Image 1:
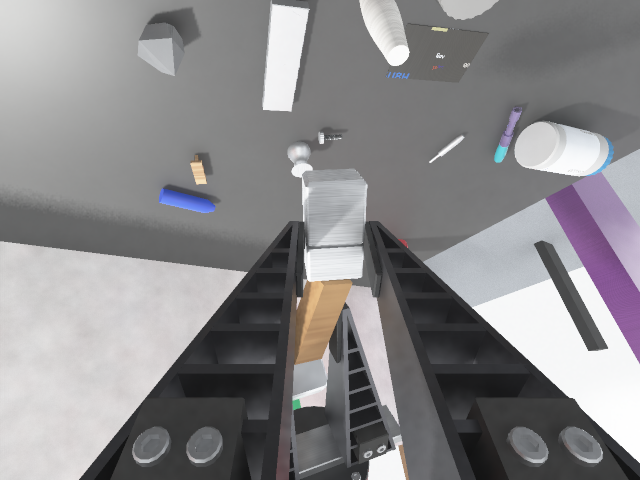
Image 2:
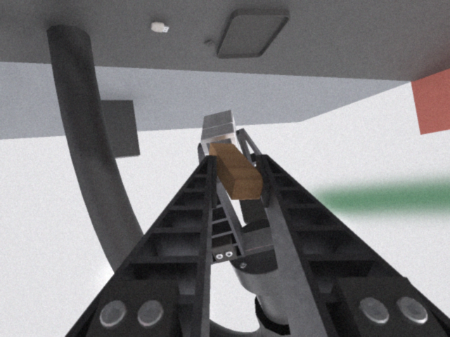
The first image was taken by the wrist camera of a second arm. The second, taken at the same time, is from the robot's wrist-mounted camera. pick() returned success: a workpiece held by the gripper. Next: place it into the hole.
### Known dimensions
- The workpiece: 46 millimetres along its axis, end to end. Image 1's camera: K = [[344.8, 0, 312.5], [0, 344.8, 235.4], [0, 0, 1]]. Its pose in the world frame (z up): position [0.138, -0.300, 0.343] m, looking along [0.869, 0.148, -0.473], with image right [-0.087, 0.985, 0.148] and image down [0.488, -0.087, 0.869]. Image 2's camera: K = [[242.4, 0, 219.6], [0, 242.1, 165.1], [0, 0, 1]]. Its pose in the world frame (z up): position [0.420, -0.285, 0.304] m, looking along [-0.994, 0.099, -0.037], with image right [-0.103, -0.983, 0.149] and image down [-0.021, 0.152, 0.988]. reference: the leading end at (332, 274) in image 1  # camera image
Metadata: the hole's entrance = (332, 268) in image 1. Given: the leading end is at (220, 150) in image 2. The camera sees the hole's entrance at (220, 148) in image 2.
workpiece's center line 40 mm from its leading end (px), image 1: (305, 345)
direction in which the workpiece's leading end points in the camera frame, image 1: [0.29, -0.87, -0.40]
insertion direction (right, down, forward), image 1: [-0.01, -0.90, -0.43]
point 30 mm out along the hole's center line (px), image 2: (220, 176)
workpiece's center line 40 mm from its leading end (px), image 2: (244, 184)
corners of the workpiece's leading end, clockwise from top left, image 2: (211, 144), (231, 144), (228, 157), (209, 157)
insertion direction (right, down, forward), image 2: [0.00, -0.55, 0.83]
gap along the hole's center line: 3 mm
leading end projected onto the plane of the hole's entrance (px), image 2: (220, 148)
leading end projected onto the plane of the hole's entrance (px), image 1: (332, 268)
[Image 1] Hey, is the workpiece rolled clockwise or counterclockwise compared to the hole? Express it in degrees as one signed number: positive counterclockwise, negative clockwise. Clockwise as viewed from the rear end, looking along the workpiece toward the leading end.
-24.4
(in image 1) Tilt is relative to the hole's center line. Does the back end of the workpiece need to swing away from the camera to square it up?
Yes
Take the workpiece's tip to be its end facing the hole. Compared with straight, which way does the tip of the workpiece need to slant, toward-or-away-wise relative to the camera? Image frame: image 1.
Toward the camera
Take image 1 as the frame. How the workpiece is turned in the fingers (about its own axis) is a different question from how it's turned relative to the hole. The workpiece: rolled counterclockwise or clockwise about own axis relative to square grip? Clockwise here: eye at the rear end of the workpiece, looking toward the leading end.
clockwise
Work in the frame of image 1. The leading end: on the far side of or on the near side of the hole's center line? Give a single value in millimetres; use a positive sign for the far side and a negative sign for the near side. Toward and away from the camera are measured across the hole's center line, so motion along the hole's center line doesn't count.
0
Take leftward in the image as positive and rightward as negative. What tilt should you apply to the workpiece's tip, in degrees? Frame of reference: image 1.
17.5°
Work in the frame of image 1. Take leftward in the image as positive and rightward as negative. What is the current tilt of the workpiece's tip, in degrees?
-17.5°
